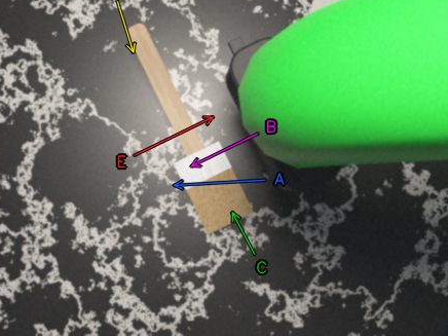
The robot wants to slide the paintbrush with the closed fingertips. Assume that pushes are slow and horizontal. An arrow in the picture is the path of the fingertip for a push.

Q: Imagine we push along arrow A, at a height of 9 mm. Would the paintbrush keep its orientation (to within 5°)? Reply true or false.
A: false
